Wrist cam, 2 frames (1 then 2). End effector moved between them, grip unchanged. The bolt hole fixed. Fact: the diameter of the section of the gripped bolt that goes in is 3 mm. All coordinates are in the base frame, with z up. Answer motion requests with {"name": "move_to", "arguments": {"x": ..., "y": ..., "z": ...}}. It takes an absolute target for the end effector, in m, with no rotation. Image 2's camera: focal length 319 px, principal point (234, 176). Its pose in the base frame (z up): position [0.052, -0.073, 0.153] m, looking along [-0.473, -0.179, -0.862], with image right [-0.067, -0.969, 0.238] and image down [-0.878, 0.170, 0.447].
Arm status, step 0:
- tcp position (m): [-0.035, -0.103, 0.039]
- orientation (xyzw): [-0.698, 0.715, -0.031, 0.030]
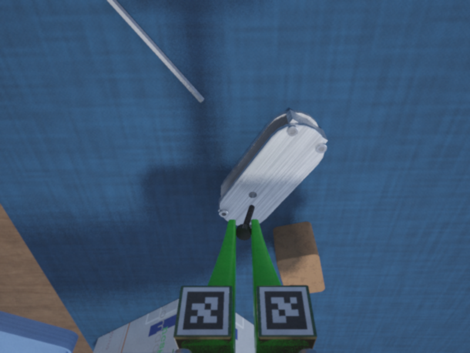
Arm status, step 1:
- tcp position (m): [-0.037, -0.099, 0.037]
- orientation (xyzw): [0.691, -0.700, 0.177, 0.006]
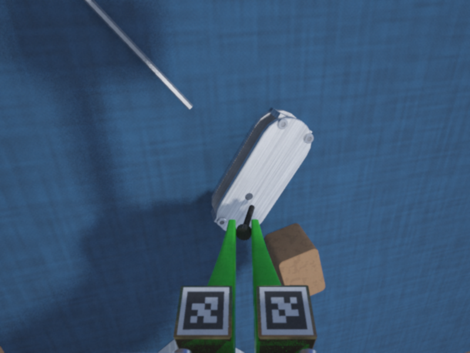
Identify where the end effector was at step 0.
[-0.035, -0.103, 0.039]

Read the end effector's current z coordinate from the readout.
0.037 m

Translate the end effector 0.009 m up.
{"name": "move_to", "arguments": {"x": -0.037, "y": -0.099, "z": 0.046}}
